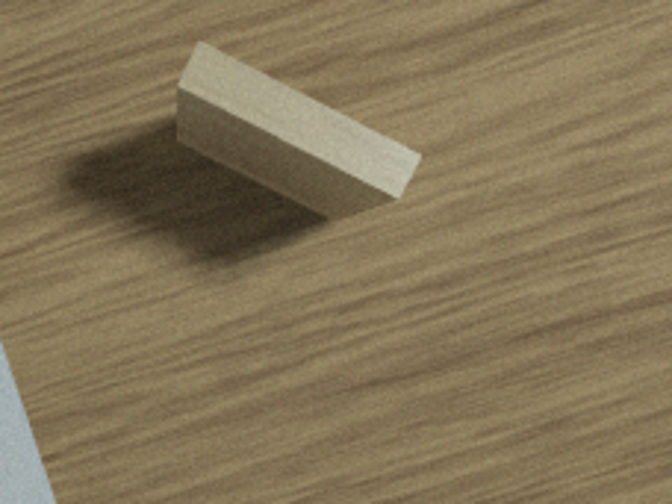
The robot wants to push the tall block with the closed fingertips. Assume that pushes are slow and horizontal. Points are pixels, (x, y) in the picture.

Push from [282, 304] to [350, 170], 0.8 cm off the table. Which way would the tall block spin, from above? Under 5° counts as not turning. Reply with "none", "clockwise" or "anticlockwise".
anticlockwise
